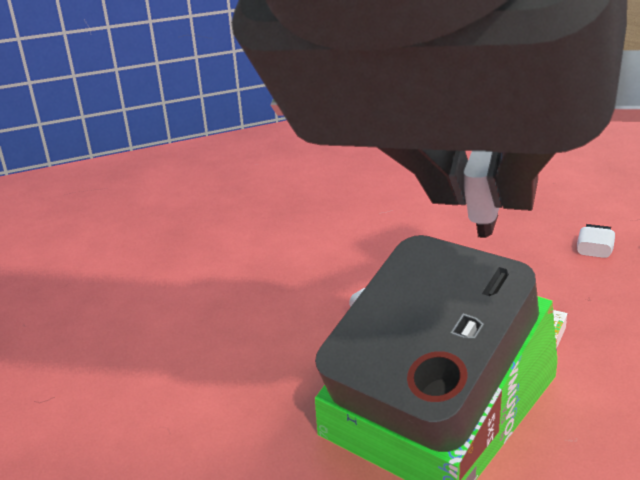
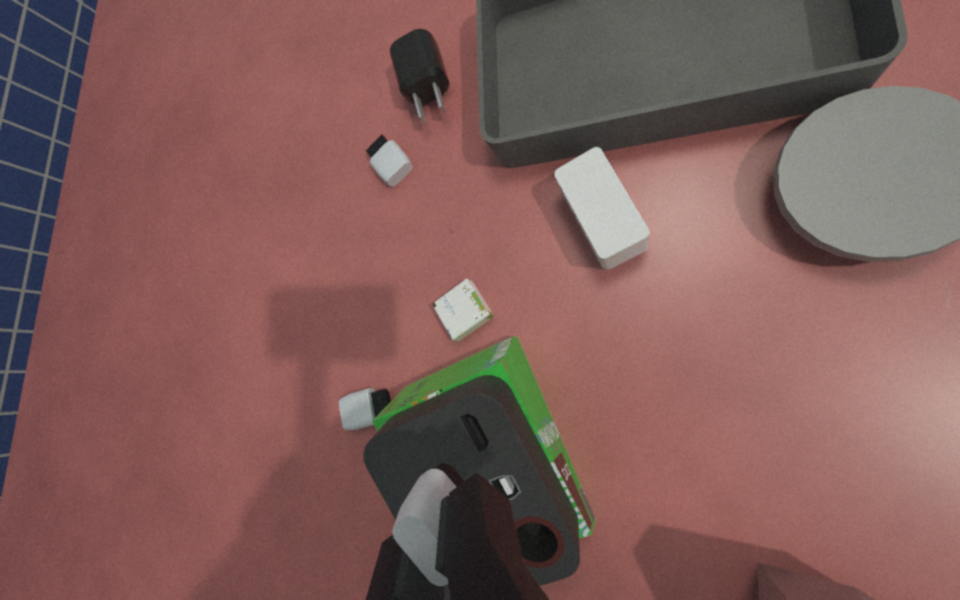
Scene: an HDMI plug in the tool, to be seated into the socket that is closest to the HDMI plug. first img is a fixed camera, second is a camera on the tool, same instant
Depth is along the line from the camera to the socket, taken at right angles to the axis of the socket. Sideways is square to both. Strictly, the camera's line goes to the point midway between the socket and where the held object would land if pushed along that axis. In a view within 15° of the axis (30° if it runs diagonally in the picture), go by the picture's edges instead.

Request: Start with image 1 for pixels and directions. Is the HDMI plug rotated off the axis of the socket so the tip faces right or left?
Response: left
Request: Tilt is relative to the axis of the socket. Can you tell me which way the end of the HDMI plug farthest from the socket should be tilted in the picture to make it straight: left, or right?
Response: Left
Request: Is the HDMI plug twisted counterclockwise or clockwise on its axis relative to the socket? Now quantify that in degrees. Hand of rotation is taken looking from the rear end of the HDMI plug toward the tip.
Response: counterclockwise, 13.8°
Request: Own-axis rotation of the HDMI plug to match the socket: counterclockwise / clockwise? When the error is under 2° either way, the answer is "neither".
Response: clockwise
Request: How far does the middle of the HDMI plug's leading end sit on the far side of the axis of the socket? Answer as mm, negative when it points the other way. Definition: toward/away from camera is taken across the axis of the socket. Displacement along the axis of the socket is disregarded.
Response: -1
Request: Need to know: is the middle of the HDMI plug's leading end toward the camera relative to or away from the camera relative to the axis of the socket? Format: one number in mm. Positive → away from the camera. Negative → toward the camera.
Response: -1
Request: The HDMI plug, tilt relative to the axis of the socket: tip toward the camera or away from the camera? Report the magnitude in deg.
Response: toward, 1.5°
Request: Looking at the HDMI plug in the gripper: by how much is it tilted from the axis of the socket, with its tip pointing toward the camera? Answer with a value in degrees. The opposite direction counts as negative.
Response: +1.5
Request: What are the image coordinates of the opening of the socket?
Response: (496, 282)
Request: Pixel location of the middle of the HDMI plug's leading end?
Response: (488, 224)
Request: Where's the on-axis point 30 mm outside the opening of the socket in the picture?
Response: (487, 225)
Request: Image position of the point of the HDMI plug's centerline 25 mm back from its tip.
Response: (482, 168)
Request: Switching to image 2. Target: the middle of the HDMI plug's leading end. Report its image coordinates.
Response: (456, 482)
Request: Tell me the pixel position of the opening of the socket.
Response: (475, 431)
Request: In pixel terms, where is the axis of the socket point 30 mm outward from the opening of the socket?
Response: (455, 480)
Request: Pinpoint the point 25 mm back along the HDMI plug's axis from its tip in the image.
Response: (429, 540)
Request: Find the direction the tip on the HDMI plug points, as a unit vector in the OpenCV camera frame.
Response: [0.20, -0.13, 0.97]
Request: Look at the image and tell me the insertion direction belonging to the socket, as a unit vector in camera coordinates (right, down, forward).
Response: [0.19, -0.17, 0.97]
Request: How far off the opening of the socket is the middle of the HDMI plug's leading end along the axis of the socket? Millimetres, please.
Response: 31 mm
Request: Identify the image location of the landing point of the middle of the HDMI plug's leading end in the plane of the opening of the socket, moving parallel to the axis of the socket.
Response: (477, 431)
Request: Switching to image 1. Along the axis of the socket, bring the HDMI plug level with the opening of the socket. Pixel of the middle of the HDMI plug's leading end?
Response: (498, 283)
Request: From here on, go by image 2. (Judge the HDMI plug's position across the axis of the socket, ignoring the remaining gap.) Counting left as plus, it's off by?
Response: -1 mm
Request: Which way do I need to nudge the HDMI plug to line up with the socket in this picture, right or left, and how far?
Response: Left, 1 mm
